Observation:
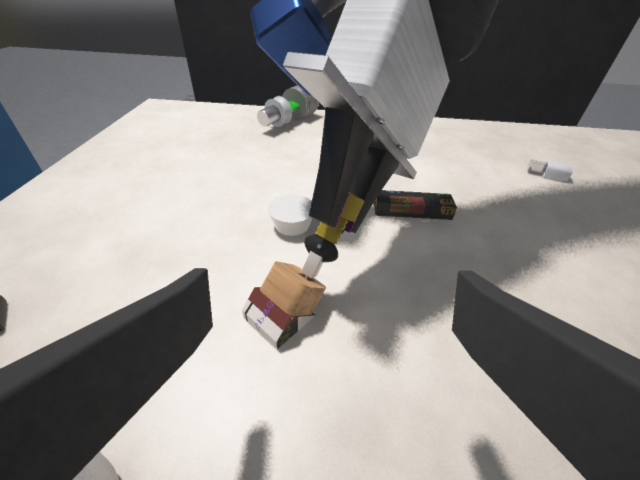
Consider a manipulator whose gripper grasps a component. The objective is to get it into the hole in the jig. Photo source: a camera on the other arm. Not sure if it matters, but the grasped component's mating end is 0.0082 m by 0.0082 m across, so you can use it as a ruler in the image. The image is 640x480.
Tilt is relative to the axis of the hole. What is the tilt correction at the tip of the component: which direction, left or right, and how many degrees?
Left, 3.5°
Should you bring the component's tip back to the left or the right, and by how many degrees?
The left, 3.5°
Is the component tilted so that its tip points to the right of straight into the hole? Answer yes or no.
yes
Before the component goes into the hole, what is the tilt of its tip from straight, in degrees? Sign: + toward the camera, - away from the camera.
-6.8°
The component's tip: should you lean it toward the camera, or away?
toward
